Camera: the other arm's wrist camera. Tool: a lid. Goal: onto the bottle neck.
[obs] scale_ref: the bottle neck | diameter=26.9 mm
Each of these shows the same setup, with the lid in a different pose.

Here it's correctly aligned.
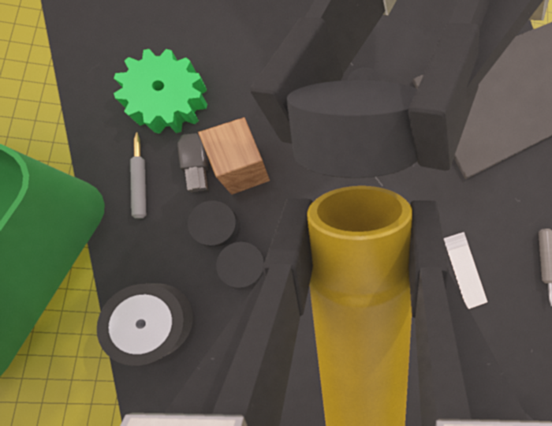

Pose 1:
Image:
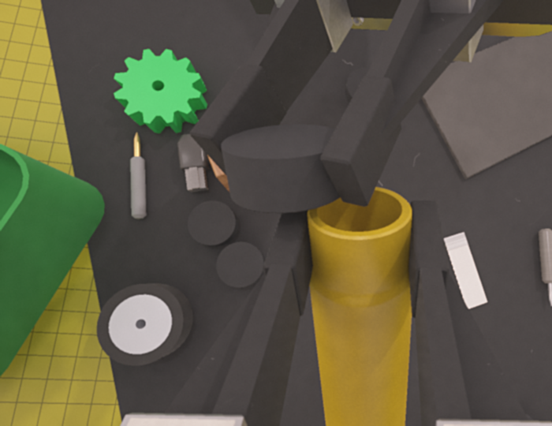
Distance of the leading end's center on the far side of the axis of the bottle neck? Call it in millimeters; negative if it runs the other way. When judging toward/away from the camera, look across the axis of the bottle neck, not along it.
7
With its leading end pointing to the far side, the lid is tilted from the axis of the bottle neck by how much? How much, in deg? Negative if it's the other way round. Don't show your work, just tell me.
-4
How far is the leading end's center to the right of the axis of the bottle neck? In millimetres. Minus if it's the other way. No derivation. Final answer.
-17
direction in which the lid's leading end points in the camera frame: [0.00, 0.89, 0.45]

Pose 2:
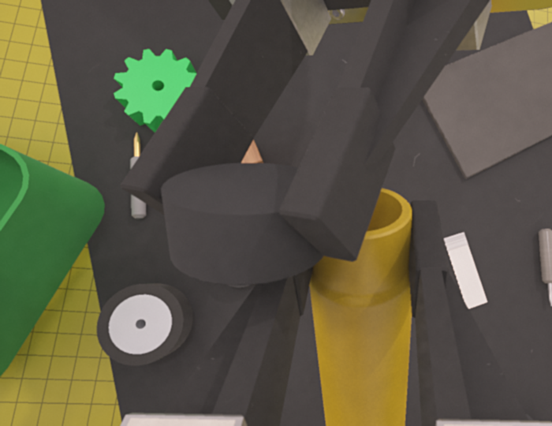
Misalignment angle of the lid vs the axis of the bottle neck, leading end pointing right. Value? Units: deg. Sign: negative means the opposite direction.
-6
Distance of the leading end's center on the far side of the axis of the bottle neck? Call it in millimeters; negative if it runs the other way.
-18
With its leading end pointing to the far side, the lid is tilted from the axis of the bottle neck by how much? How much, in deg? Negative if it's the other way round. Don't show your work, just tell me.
-8
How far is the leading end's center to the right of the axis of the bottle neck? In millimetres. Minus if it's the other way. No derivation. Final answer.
-25
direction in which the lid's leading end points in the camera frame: [-0.08, 0.92, 0.38]

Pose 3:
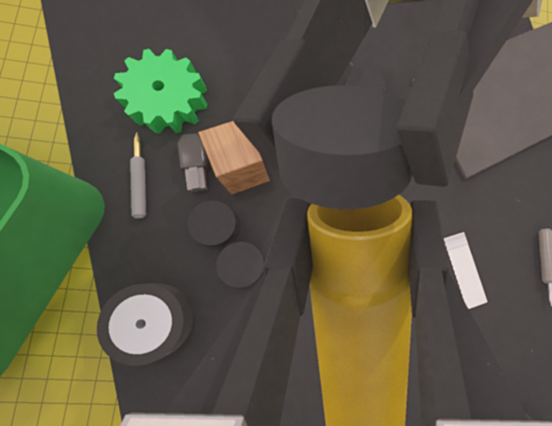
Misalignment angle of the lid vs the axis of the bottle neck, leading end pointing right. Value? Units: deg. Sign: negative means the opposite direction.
-2
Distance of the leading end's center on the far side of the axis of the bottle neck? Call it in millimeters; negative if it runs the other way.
-5
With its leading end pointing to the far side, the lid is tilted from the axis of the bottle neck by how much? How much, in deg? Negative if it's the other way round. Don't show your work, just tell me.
10
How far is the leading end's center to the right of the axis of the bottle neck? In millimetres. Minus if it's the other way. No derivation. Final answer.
-3
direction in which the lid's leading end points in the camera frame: [-0.05, 0.75, 0.66]

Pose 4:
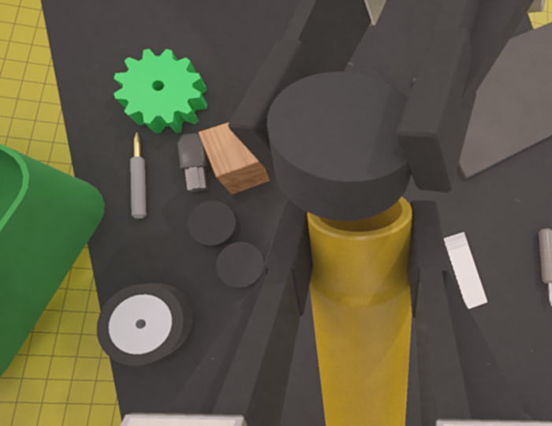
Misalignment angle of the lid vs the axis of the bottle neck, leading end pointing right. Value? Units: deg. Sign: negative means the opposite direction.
-5
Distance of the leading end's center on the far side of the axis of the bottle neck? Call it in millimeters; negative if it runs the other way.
-7
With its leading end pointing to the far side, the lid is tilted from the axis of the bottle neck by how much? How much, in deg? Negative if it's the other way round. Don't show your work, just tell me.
26
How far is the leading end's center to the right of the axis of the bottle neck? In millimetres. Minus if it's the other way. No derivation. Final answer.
-3
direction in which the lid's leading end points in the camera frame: [-0.12, 0.55, 0.83]

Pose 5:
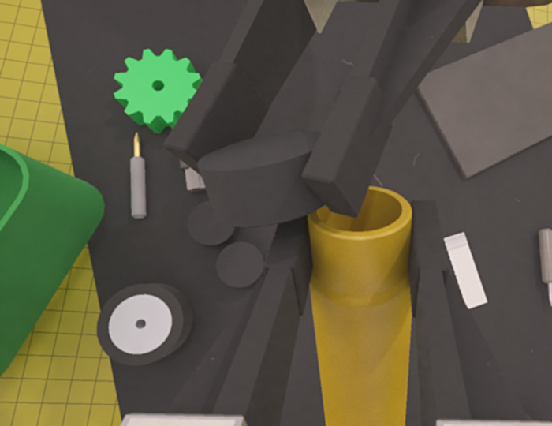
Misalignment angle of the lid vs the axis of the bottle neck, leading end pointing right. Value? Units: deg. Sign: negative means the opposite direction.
7
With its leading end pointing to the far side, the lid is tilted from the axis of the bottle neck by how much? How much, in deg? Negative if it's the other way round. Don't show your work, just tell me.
-7
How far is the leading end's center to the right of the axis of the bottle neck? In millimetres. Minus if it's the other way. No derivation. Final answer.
-20
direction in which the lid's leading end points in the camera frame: [0.14, 0.90, 0.42]

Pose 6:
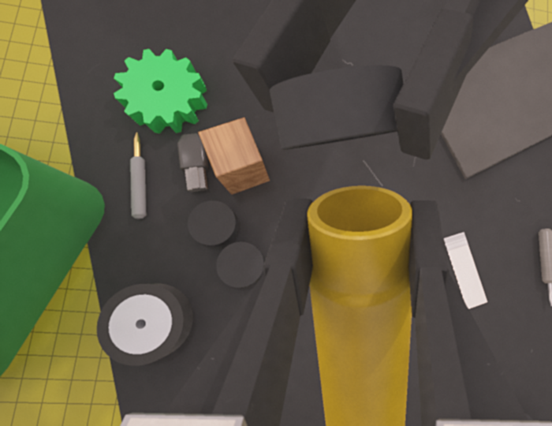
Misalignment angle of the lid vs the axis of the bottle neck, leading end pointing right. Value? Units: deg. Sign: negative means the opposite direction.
8
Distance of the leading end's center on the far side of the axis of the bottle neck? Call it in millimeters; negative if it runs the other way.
1
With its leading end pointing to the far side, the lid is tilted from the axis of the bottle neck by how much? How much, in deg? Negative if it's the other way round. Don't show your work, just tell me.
-21
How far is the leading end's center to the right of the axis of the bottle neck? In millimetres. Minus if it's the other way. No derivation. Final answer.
-3
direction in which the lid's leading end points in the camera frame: [0.16, 0.97, 0.18]
